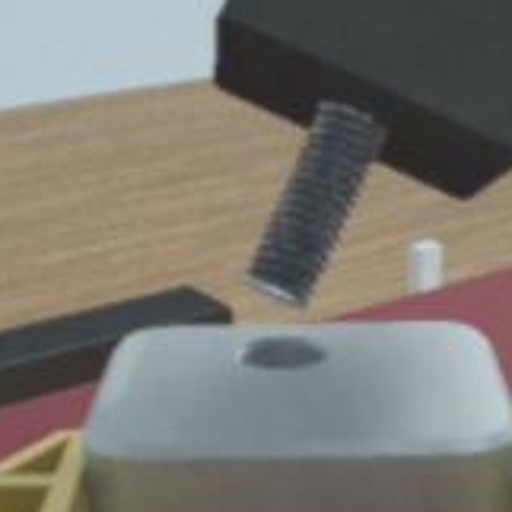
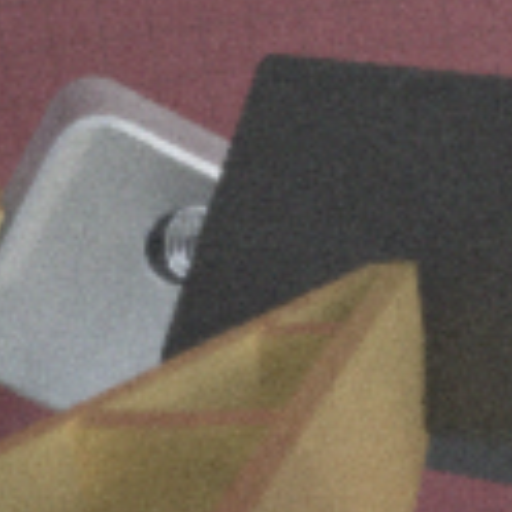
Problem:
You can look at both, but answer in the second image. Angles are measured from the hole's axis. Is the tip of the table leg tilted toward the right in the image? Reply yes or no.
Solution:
no

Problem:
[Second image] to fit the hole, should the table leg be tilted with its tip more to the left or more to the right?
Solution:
right

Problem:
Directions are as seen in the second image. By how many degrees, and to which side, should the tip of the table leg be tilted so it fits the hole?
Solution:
34° to the right

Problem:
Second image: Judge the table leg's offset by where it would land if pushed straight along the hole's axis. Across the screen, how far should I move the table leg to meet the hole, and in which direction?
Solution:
1.1 mm to the left

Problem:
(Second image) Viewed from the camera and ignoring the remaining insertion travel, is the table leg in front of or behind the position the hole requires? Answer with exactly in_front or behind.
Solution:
in_front

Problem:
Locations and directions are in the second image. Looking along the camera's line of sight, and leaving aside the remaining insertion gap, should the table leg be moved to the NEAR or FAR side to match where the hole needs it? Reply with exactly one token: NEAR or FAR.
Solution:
FAR

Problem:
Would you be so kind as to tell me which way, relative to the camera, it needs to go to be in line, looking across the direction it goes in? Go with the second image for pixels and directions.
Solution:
Away from the camera
